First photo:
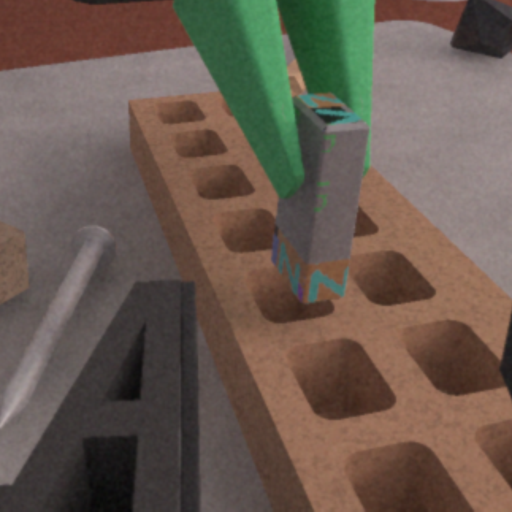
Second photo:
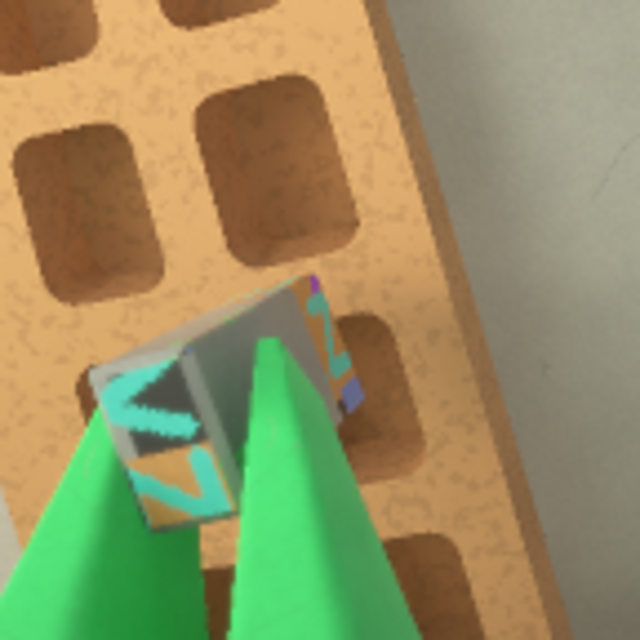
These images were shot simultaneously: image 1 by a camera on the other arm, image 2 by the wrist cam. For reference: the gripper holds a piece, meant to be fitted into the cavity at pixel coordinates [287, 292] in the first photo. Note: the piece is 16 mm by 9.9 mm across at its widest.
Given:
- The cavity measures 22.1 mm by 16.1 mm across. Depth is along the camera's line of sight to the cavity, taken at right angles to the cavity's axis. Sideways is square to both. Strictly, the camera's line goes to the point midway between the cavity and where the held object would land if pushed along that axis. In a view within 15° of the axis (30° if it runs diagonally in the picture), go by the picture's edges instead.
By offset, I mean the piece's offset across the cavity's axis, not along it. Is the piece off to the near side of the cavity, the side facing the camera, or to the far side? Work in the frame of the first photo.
near
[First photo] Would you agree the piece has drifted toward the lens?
Yes
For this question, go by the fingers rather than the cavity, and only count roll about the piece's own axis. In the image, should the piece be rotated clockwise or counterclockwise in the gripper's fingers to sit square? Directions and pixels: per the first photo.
clockwise
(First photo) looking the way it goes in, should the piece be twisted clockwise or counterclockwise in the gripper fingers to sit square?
clockwise
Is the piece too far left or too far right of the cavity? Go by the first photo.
right
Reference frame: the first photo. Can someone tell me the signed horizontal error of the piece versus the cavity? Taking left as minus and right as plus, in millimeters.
+3.9 mm
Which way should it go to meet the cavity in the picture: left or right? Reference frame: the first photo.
Left
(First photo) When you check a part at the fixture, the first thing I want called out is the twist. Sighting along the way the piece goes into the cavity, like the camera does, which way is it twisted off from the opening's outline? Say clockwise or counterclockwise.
counterclockwise
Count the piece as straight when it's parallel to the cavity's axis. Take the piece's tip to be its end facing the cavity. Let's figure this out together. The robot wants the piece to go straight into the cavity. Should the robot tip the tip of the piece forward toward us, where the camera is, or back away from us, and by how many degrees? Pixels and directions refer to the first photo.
Forward toward us, 3 degrees.
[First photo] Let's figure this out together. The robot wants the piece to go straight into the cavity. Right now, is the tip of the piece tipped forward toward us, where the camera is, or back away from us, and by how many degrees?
Back away from us, 3 degrees.
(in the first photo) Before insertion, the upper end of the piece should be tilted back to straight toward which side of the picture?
Left
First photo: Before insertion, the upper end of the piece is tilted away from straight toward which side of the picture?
Right
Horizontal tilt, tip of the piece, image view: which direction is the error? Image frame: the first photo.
Left
